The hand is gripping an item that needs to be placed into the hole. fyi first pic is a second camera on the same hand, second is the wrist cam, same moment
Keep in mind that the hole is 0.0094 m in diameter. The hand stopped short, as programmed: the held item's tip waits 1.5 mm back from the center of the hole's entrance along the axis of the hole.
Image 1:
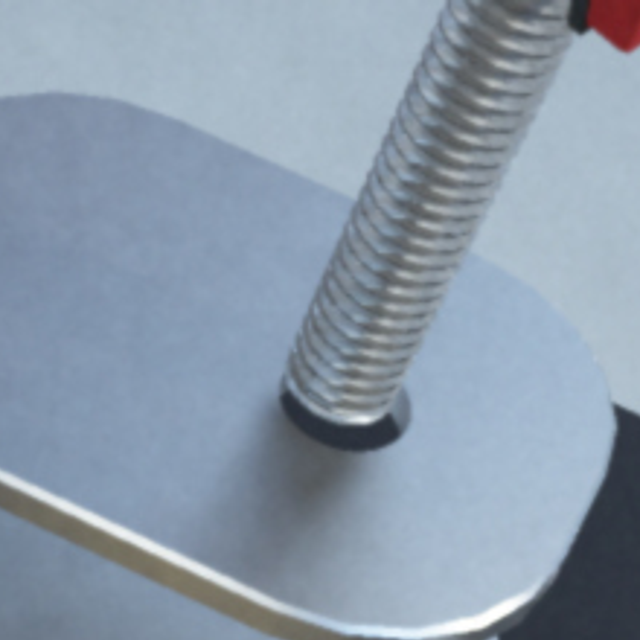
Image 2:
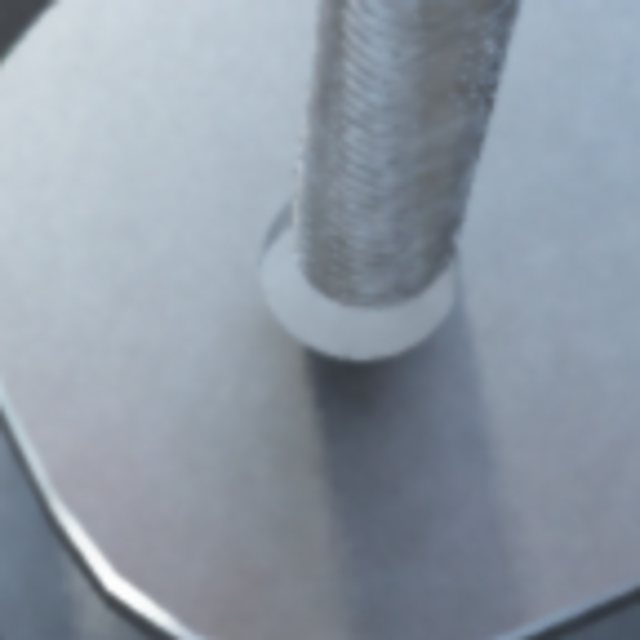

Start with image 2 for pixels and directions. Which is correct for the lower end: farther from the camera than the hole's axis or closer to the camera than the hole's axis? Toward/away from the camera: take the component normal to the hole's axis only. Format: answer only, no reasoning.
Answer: Farther

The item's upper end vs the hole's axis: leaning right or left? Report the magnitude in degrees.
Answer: 0.3° left

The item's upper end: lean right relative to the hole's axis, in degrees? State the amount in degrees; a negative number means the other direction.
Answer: -0.3

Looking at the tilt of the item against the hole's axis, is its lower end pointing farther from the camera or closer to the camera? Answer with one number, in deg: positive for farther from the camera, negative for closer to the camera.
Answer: +7.4
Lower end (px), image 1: [336, 386]
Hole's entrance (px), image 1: [345, 400]
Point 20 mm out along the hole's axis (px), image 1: [422, 173]
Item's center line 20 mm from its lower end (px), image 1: [448, 149]
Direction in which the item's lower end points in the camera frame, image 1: [-0.28, 0.57, 0.77]
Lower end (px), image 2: [372, 231]
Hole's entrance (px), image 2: [360, 266]
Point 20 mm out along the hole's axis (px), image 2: [409, 39]
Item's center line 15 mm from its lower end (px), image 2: [398, 104]
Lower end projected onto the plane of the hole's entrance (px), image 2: [369, 247]
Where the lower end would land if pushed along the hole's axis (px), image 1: [331, 402]

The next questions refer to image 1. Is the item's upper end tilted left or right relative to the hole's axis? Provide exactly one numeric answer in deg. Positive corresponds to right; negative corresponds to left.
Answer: +5.5

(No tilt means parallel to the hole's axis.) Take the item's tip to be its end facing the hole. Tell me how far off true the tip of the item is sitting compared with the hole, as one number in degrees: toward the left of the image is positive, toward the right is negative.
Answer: 5.5°
